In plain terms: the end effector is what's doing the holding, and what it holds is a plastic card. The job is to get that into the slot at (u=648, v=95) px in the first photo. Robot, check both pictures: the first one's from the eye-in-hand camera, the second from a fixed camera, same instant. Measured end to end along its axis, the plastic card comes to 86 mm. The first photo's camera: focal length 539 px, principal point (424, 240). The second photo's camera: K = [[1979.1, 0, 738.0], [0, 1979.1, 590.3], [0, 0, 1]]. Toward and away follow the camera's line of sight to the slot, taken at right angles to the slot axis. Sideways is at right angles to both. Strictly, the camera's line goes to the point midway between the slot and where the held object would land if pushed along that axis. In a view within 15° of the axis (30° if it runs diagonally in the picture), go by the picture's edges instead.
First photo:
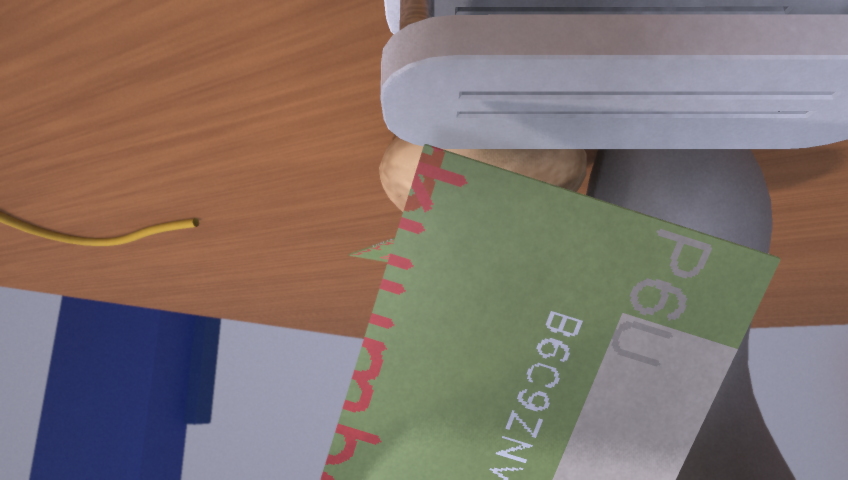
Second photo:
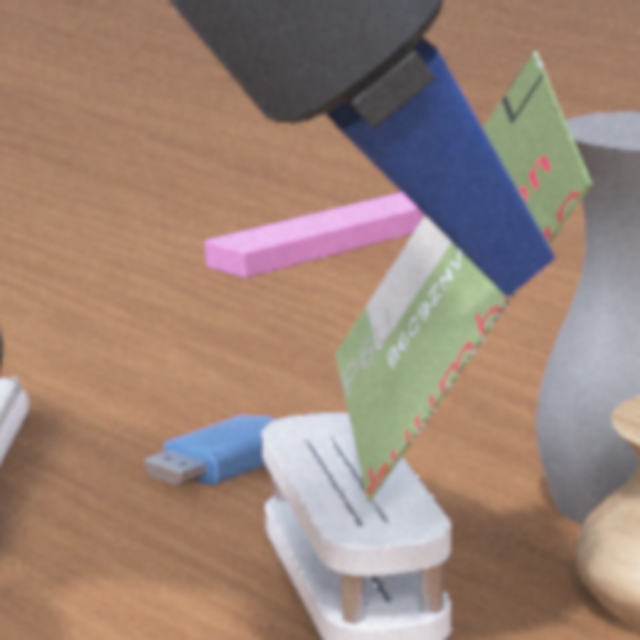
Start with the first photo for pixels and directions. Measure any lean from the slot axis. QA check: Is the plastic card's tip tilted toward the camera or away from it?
The tip is tilted 20° toward the camera.

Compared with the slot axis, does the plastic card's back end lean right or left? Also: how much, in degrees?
27° left

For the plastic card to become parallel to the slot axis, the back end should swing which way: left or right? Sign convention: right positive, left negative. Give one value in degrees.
27

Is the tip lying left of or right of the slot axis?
Left

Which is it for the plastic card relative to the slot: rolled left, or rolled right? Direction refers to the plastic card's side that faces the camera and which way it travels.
Right
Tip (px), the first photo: (603, 200)
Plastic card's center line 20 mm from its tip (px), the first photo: (554, 325)
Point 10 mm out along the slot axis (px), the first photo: (656, 159)
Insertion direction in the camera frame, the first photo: [0.00, -0.96, 0.26]
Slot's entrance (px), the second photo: (332, 479)
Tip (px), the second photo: (351, 425)
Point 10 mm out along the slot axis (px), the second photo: (331, 437)
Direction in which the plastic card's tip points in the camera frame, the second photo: [-0.58, 0.69, 0.43]
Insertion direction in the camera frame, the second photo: [-0.06, 0.90, 0.42]
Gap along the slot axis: 15.2 mm
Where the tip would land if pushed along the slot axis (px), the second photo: (353, 489)
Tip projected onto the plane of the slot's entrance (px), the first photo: (594, 105)
